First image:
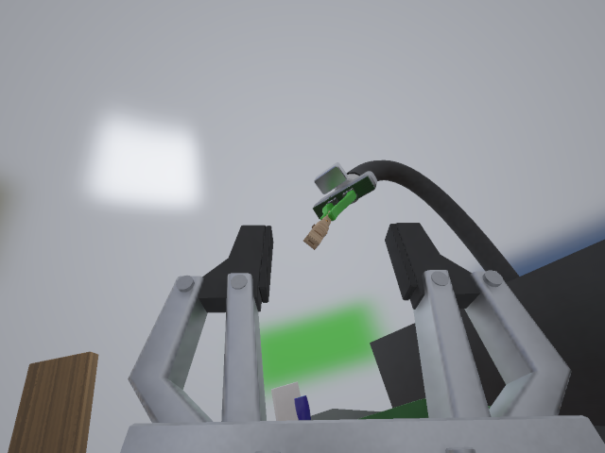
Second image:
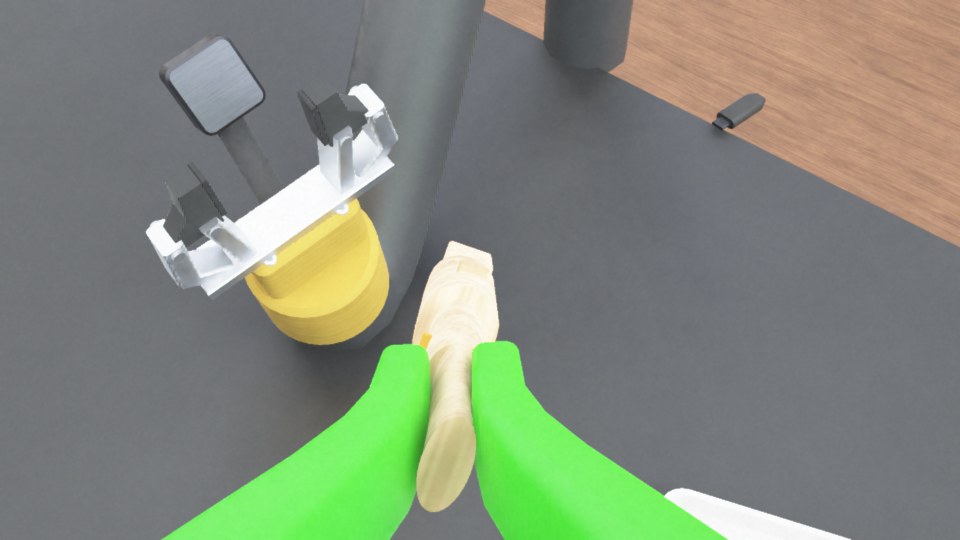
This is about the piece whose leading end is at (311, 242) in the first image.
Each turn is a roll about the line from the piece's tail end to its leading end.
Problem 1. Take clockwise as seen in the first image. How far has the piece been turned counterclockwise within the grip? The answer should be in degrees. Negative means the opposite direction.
21
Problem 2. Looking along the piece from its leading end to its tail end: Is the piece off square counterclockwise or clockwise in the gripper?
counterclockwise
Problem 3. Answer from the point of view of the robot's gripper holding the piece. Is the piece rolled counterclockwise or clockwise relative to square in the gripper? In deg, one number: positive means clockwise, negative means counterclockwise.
21
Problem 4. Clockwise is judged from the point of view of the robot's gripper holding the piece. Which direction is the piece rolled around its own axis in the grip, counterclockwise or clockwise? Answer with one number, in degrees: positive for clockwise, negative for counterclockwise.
21
